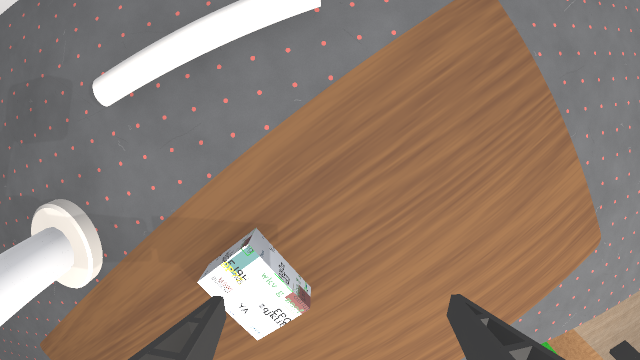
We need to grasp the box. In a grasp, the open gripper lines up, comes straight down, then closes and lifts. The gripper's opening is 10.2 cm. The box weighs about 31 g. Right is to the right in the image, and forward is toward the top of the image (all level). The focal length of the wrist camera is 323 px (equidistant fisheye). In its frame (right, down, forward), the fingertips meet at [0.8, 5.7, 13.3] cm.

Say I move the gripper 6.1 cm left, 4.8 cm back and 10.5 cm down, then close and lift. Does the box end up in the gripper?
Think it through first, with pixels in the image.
Open fingertips: [194, 277] and [317, 283]
Their height above the table: 1.5 cm
Way in: clear.
The fingers overlap it by 1.7 cm from their tips.
Width at the pads: 8.0 cm
Once gripped, the pads press on it about 10° from head-on.
Weight: about 31 g
Center of mass: [256, 286], 0.5 cm horizontally from the middle of where it's gripped
The pads can hold that.
Answer: Yes.

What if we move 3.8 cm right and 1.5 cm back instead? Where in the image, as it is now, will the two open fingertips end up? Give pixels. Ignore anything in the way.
[309, 335] and [507, 319]

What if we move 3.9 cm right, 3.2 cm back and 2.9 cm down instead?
[313, 326] and [480, 315]
